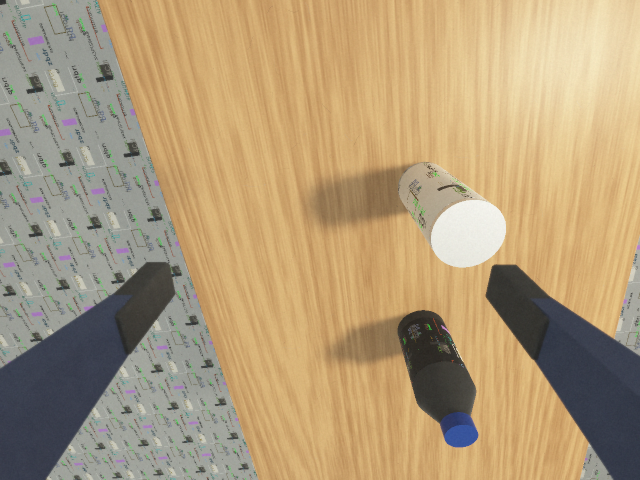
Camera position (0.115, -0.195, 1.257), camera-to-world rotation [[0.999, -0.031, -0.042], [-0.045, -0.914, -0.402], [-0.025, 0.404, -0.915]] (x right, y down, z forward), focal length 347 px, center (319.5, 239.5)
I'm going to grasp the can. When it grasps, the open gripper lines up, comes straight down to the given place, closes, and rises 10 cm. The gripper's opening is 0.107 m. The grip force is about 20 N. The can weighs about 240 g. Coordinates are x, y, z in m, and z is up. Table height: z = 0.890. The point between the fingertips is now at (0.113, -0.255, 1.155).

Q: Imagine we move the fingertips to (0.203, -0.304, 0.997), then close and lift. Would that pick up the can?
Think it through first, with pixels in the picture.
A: Open fingertips: (376, 229) and (511, 229)
Their height above the table: 0.107 m
Way in: clear.
The fingers overlap it by 0.027 m from their tips.
Width at the pads: 0.054 m
Once gripped, the pads press on it head-on.
Weight: about 240 g
Center of mass: (440, 205), 0.006 m horizontally from the middle of where it's gripped
The pads can hold that.
Answer: Yes.

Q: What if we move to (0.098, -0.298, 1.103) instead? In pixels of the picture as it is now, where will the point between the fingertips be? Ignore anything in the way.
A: (304, 301)

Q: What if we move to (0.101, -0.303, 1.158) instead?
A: (301, 392)
